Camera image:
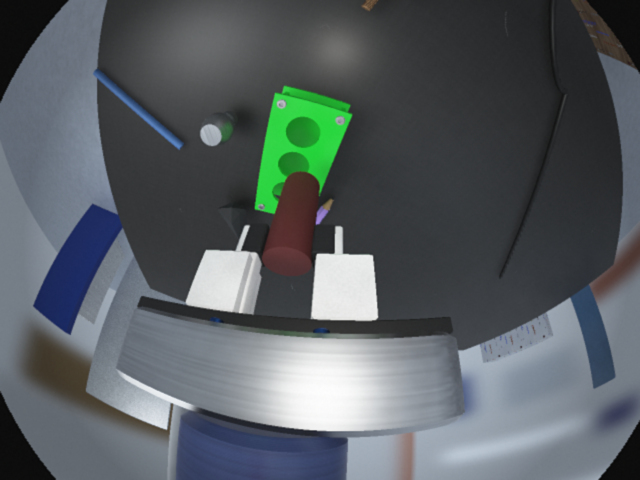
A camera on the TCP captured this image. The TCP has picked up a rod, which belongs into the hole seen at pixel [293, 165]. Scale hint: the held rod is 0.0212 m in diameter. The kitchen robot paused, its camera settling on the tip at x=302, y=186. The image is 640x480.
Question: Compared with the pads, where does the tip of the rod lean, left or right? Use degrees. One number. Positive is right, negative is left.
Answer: 0

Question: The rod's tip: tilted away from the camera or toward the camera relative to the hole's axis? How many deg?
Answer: 0°

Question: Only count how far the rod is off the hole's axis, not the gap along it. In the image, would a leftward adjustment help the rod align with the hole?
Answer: Yes

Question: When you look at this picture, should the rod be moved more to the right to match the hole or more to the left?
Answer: left

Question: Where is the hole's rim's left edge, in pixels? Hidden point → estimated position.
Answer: x=278, y=162

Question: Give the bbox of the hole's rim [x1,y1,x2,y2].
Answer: [277, 151, 309, 178]

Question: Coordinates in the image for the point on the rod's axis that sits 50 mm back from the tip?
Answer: x=288, y=254

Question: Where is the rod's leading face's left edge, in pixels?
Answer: x=284, y=182

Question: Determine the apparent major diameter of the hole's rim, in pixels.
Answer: 32 px

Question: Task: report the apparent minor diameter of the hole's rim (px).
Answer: 27 px

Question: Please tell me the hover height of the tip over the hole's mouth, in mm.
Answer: 24.3 mm

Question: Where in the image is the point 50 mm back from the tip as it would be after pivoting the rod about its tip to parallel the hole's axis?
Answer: x=288, y=254

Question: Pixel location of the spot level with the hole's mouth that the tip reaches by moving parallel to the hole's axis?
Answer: x=306, y=165
